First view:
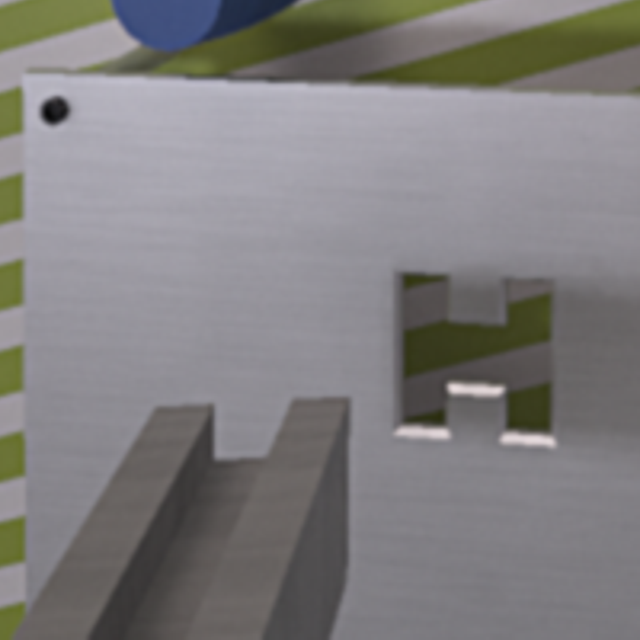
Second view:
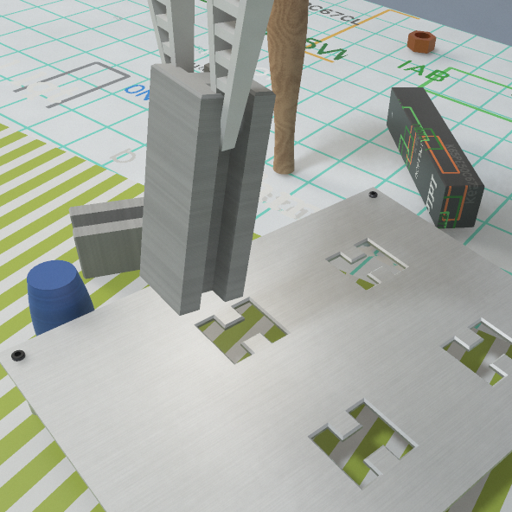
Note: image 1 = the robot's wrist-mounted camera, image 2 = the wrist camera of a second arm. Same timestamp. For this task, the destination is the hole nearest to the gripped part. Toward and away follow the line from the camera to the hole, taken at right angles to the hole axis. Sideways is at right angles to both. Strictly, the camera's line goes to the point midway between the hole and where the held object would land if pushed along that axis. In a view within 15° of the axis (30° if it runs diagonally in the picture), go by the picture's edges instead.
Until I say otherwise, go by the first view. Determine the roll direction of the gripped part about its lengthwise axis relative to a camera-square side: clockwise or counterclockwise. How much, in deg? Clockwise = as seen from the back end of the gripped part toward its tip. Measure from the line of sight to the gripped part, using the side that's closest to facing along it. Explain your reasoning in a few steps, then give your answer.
Across its tip, its midline runs from (163, 495) to (344, 483)
Square to the camera, that would run from (171, 461) to (336, 517)
So it's rolled about 23° counterclockwise
Answer: 23° counterclockwise
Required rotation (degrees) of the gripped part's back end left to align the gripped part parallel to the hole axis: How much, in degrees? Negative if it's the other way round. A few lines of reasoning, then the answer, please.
Tip at (254, 489)
10 mm back along its center line: (226, 554)
If it were straight, that would be at (209, 555)
The difference has a component of 14.3 px right
At about 8.7 px/mm, that's 14.3 / 8.7 = 1.6 mm
Its back end leans asin(1.6 / 10) = 9° that way, so its tip points left
Answer: 9
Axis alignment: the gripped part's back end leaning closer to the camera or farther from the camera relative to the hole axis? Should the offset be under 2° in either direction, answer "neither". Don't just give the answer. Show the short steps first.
Tip at (254, 489)
10 mm back along its center line: (226, 554)
If it were straight, that would be at (209, 555)
The difference has a component of 8.6 px closer to the camera
At about 8.22 px/mm, that's 8.6 / 8.22 = 1.0 mm
Its back end leans asin(1.0 / 10) = 6° that way, so its tip points farther from the camera
Answer: Closer
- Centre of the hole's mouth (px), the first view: (474, 358)
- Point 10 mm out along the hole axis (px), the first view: (451, 403)
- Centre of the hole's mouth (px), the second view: (242, 328)
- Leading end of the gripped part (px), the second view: (191, 288)
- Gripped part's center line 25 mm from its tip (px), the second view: (199, 218)
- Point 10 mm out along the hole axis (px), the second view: (241, 308)
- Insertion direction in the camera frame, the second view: [-0.09, 0.73, 0.68]
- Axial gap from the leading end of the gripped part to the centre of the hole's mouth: 28.7 mm
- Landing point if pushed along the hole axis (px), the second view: (197, 350)
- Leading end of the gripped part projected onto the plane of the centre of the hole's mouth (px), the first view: (355, 345)
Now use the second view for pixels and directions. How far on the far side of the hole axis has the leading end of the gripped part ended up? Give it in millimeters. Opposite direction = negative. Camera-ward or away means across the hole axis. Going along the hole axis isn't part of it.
-9.2
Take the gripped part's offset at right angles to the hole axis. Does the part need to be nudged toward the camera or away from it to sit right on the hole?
Away from it
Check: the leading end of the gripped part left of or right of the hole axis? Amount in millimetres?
16.0 mm left
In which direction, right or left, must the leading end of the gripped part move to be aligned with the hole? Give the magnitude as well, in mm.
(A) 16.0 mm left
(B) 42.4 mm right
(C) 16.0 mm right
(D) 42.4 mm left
C
